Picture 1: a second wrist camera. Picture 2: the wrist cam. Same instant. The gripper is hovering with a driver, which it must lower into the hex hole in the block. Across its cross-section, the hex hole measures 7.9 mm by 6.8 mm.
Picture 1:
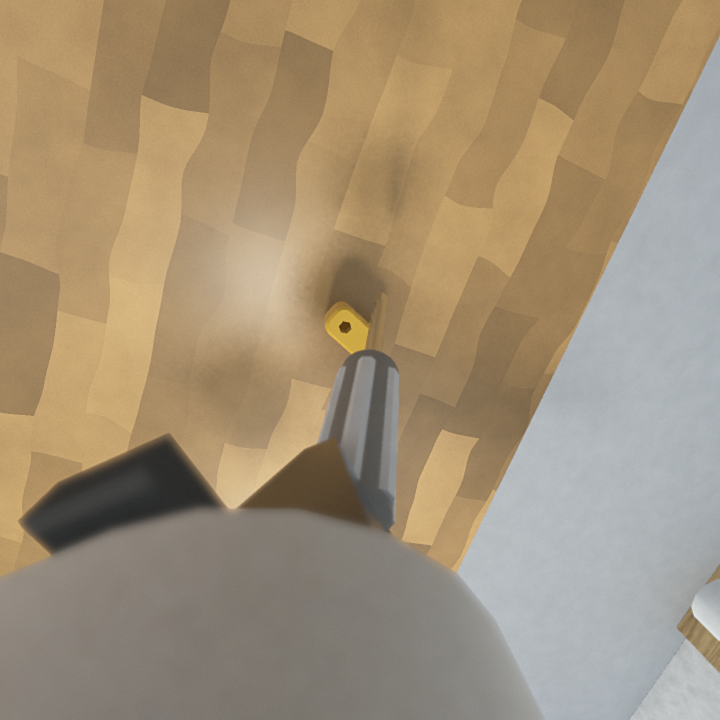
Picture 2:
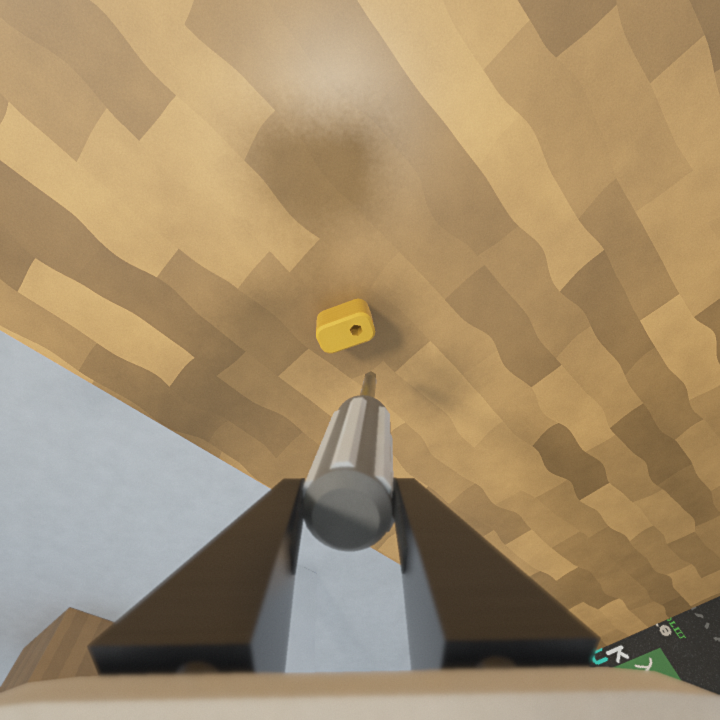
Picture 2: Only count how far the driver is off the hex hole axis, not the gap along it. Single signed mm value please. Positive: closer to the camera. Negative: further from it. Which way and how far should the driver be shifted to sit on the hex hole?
26.3
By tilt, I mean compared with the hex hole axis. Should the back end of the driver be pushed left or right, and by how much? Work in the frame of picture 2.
Right, 5°
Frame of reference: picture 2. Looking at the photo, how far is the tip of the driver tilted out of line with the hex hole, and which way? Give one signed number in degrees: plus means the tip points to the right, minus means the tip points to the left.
5°
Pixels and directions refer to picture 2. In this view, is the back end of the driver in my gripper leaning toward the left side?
Yes
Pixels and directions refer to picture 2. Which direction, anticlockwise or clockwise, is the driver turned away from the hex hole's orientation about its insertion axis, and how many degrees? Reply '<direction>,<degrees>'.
clockwise,21
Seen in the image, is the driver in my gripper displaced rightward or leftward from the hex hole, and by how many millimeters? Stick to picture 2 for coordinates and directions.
Rightward, 4.1 mm
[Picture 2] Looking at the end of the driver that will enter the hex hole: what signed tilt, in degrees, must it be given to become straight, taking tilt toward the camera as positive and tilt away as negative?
20°
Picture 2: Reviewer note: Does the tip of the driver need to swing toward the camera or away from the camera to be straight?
The tip needs to swing 20° toward the camera.
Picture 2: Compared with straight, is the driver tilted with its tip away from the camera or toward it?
It's tilted with its tip away from the camera.
